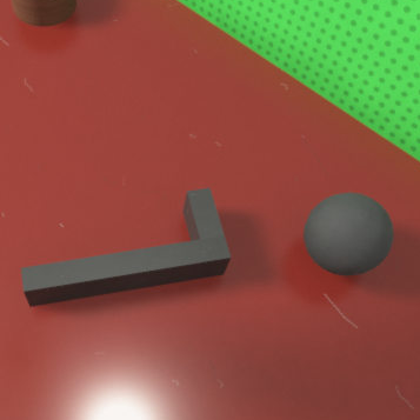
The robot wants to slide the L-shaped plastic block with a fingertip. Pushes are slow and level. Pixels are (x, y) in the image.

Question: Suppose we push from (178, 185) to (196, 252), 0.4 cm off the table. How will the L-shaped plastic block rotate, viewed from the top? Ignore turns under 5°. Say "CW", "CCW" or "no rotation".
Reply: CW
